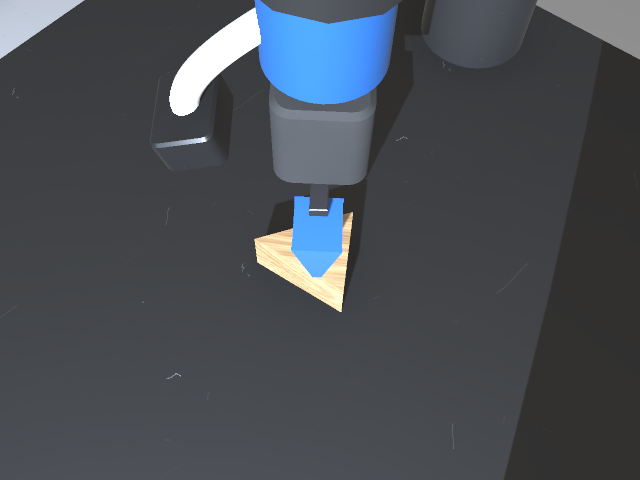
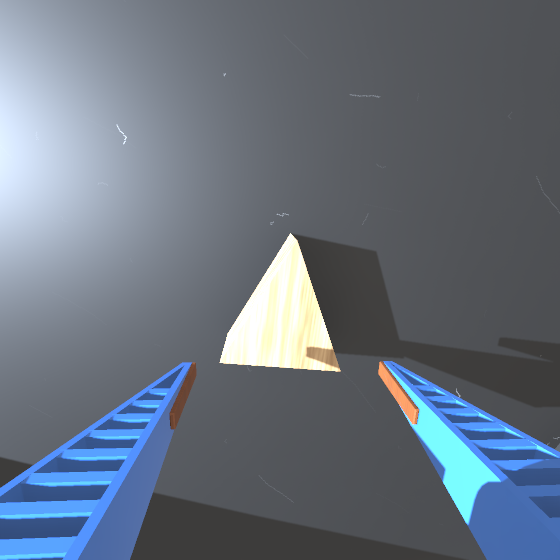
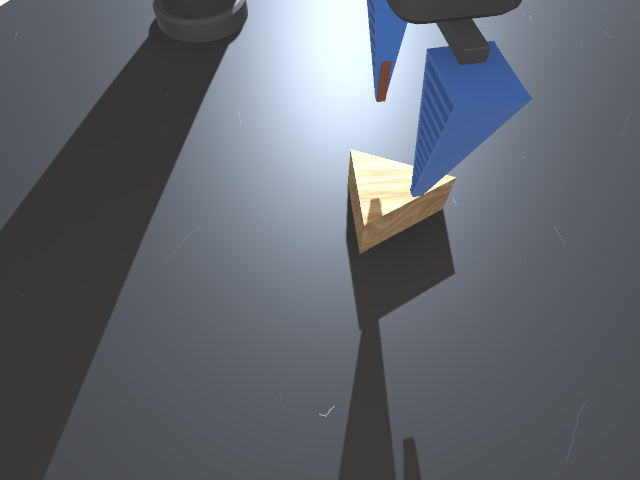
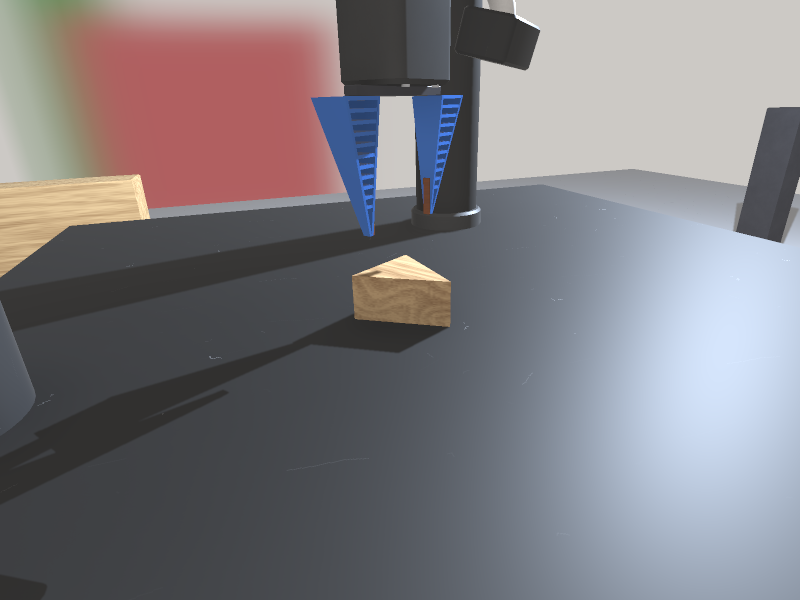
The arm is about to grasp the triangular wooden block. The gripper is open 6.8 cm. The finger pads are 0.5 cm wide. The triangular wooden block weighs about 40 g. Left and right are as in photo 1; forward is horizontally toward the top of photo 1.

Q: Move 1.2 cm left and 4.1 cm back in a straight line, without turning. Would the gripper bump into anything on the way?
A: No
